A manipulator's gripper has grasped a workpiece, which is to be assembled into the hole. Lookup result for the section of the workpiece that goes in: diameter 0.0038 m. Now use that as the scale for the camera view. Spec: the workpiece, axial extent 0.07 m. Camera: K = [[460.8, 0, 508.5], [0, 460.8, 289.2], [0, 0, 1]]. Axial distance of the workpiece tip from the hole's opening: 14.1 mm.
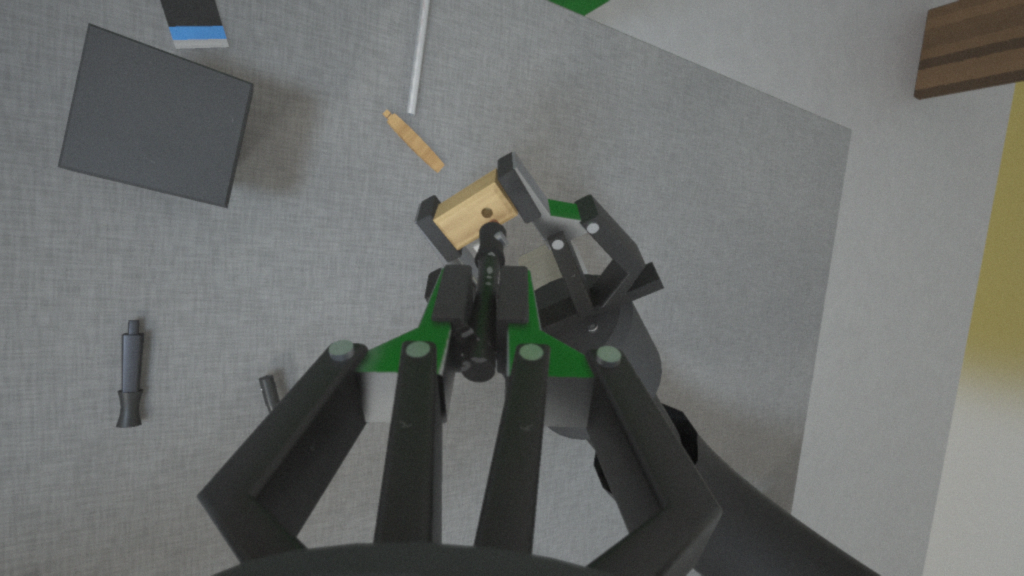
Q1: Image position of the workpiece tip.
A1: x=493, y=223

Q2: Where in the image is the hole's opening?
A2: x=487, y=212

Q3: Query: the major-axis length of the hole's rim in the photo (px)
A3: 12 px

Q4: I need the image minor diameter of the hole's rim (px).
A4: 10 px

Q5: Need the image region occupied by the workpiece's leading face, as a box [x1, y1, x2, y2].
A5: [488, 218, 499, 228]

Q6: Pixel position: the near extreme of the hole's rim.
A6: x=487, y=207

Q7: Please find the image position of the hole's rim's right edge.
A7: x=492, y=213

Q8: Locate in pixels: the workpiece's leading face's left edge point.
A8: x=488, y=223

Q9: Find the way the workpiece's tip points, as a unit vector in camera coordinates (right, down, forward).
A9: [0.02, -0.57, 0.82]

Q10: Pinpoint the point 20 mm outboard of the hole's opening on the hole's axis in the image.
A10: x=483, y=238

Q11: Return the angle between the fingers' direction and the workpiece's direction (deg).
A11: 0°

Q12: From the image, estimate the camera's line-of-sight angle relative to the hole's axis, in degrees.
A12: 25°

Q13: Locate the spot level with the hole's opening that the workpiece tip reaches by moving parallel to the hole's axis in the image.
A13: x=495, y=206

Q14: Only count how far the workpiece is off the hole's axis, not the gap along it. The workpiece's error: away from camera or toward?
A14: Toward the camera.

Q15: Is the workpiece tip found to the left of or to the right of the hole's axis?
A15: right
